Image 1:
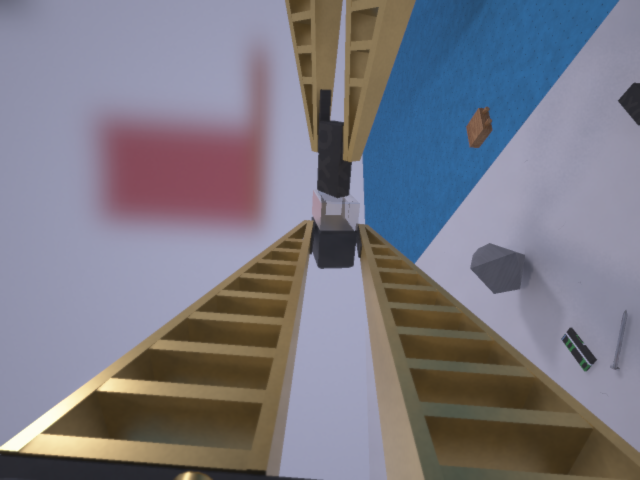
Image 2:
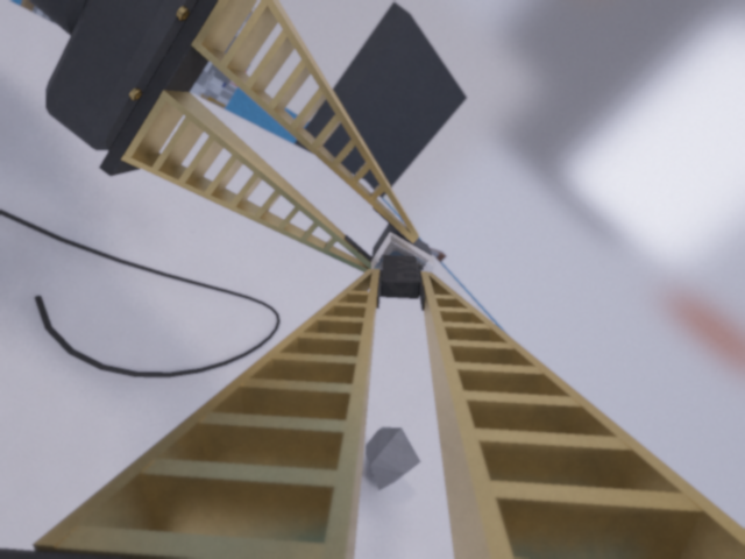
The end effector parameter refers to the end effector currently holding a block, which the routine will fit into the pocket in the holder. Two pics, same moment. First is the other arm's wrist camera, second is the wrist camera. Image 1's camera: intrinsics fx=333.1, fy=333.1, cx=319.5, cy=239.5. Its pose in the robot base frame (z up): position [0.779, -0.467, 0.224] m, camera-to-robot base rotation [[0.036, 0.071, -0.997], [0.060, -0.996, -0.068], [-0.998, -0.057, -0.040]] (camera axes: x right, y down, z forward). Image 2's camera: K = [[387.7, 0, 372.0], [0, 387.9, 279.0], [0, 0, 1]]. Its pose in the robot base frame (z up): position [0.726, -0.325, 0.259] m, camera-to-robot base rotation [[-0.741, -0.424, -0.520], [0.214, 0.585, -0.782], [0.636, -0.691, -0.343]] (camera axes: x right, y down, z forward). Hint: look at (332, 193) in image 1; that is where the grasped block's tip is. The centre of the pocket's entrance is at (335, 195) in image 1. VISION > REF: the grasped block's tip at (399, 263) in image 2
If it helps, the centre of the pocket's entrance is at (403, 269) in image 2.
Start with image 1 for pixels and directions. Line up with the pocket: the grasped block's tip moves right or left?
right

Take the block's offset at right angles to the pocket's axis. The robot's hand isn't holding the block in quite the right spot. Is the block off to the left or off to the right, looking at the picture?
It's off to the left.

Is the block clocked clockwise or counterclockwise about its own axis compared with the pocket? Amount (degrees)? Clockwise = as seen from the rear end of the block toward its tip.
29 degrees counterclockwise

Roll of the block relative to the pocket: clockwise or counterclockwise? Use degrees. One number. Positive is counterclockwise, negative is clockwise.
29

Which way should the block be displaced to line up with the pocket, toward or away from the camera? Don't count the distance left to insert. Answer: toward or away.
away

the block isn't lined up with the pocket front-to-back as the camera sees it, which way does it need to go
back, away from the camera

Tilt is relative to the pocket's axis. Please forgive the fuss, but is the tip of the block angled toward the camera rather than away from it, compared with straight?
No
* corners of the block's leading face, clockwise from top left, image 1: (317, 190), (328, 188), (348, 196), (337, 198)
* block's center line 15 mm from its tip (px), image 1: (334, 158)
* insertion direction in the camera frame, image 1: [-0.06, 0.93, 0.38]
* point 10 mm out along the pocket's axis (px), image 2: (404, 278)
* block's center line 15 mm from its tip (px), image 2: (399, 275)
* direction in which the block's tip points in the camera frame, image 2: [0.05, -0.37, 0.93]
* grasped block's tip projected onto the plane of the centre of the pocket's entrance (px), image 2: (399, 261)
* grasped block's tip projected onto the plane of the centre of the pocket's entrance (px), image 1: (332, 197)

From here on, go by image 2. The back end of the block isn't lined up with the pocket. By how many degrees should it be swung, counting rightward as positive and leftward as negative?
+2°

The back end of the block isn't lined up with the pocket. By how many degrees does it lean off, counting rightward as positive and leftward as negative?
-2°
